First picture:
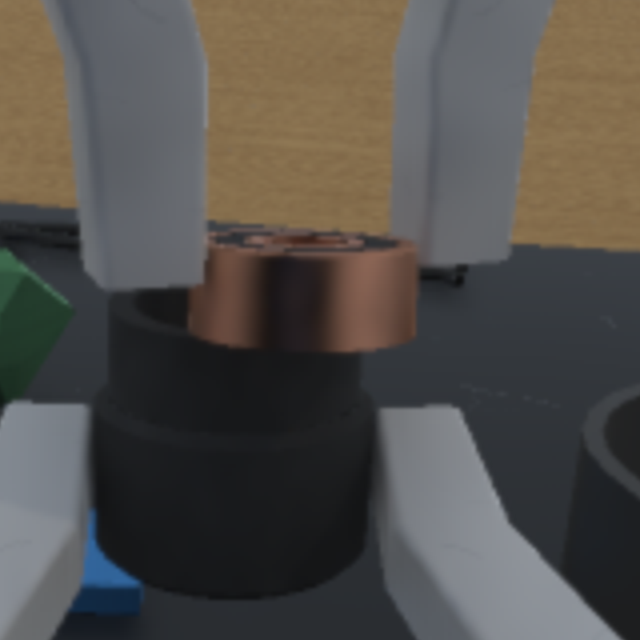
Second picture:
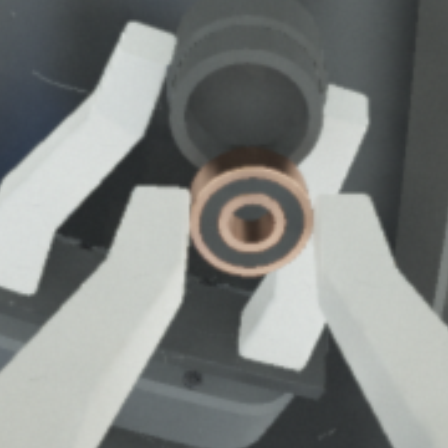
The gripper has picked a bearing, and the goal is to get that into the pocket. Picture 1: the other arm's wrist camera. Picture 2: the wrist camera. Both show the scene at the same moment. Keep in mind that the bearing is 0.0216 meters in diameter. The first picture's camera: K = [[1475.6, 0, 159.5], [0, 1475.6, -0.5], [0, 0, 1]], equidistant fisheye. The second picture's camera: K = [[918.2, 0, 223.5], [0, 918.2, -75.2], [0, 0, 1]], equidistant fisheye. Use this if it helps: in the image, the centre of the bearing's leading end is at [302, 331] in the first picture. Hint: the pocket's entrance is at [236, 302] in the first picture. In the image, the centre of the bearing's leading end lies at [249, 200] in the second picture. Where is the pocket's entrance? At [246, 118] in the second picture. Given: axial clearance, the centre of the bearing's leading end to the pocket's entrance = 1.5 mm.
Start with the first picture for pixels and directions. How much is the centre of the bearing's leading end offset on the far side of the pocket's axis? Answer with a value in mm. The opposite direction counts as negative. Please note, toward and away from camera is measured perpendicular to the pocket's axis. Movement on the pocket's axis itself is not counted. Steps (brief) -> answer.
The first picture: leading end at [302, 331], pocket at [236, 302]
The second picture: leading end at [249, 200], pocket at [246, 118]
Let g be the gap along the axis, d the offset away from the first picture's camera, and s the offset to the right in the first picture
s ≈ 6.6 mm
In the first picture it looks -2.7 mm out along the axis: 0.96 g + 0.27 d - 0.01 s = -2.7
In the second picture it looks 15.0 mm out along the axis: 0.49 g - 0.81 d + 0.32 s = 15.0
Solving: g = 1.5 mm, d = -15.0 mm
=> -15.0
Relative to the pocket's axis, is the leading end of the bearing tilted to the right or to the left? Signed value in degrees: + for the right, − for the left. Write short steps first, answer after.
Leading end at [302, 331]
10 mm back along its center line: [305, 227]
If it were straight, that would be at [305, 229]
The difference has a component of 0.6 px to the right
At about 10.59 px/mm, that's 0.6 / 10.59 = 0.1 mm
Its rear end leans asin(0.1 / 10) = 1° that way, so its leading end points to the left
=> -1
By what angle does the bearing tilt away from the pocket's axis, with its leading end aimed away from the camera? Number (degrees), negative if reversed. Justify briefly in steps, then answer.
Leading end at [302, 331]
10 mm back along its center line: [305, 227]
If it were straight, that would be at [305, 229]
The difference has a component of 3.1 px further from the camera
At about 2.39 px/mm, that's 3.1 / 2.39 = 1.3 mm
Its rear end leans asin(1.3 / 10) = 7° that way, so its leading end points nearer to the camera
=> -7
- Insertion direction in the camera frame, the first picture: [-0.01, 1.00, 0.07]
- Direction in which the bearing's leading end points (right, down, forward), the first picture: [-0.03, 1.00, -0.05]
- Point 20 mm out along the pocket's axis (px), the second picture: [246, 181]
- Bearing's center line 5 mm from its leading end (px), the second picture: [250, 213]
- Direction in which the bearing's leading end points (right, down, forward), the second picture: [-0.03, -0.18, 0.98]
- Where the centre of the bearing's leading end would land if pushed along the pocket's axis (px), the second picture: [249, 196]
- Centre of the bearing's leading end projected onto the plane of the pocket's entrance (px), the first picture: [301, 346]
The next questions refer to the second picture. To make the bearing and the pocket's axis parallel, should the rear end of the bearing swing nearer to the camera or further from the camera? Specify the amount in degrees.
Further, 7°
